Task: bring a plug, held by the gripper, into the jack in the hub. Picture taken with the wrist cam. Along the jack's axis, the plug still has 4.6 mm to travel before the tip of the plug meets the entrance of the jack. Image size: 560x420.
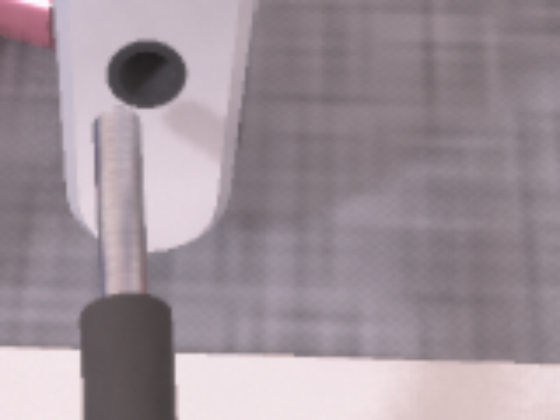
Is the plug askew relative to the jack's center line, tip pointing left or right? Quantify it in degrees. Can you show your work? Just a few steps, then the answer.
Tip at (116, 118)
20 mm back along its center line: (126, 340)
If it were straight, that would be at (105, 317)
The difference has a component of 21.8 px right
At about 12.75 px/mm, that's 21.8 / 12.75 = 1.7 mm
Its rear end leans asin(1.7 / 20) = 5° that way, so its tip points left
Answer: left, 5°

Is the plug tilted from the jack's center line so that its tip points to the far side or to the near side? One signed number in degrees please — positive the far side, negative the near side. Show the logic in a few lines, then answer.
If it were straight, the plug would be seen about 43° from end-on
It's seen about 52° from end-on
Its rear end leans 52 - 43 = 9° to the far side, so its tip points to the near side
Answer: -9

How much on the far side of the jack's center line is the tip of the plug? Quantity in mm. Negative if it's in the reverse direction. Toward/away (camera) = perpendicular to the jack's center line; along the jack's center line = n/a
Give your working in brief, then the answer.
Tip at (116, 118), jack at (146, 75)
Gap along the axis ≈ 4.6 mm
Pushed straight in, it lands at (118, 77)
Its miss has a component of 2.6 px to the far side
Scale that way ≈ 10.06 px/mm
Offset = 2.6 / 10.06 = 0.3 mm
Answer: 0.3

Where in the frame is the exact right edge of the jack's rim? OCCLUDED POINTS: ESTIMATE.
(174, 76)

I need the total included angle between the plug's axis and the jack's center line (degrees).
10°
